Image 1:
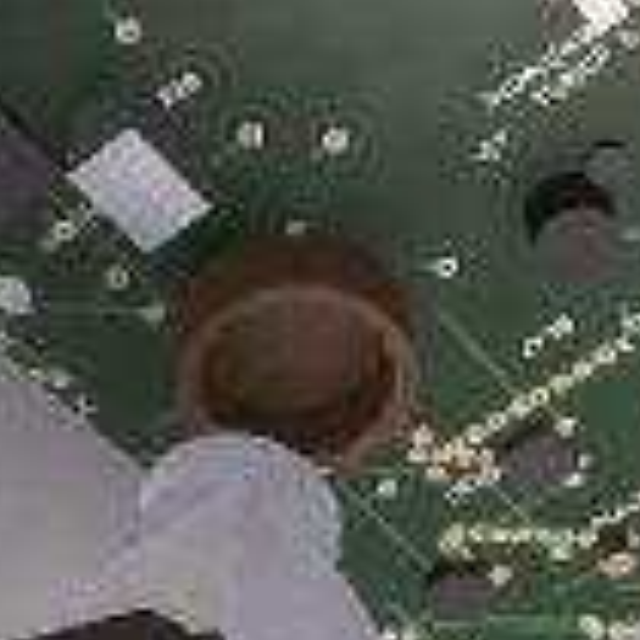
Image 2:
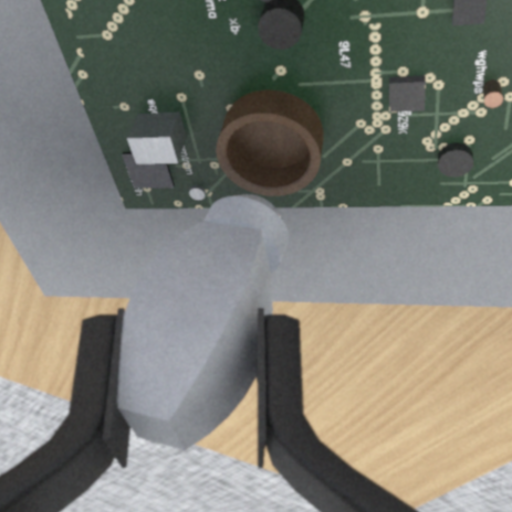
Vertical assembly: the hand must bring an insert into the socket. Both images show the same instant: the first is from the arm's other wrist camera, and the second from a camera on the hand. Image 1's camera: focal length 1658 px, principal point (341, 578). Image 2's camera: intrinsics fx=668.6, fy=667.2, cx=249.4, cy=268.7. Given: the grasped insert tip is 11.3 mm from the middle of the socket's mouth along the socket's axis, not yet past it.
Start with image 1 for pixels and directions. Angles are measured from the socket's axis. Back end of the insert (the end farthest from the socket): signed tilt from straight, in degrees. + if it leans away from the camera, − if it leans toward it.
-8°
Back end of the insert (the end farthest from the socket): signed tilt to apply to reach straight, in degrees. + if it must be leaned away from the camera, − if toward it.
8°
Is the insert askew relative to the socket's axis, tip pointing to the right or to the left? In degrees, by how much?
Right, 8°
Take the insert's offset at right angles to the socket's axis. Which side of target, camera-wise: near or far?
Far.
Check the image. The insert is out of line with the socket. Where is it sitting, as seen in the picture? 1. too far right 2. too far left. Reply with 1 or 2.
2
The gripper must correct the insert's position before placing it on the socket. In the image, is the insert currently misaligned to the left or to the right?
To the left
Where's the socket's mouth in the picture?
(297, 385)
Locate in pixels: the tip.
(244, 490)
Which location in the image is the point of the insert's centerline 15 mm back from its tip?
(224, 601)
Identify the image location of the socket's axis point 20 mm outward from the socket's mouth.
(311, 543)
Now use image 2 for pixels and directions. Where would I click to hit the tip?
(255, 213)
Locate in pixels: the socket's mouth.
(267, 157)
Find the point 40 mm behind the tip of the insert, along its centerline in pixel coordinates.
(176, 377)
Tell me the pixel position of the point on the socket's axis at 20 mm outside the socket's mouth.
(252, 224)
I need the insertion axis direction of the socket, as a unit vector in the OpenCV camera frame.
[0.16, -0.75, 0.65]
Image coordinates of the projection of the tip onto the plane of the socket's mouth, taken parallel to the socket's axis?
(263, 176)
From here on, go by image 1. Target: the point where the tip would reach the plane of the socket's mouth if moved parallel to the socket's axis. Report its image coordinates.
(239, 404)
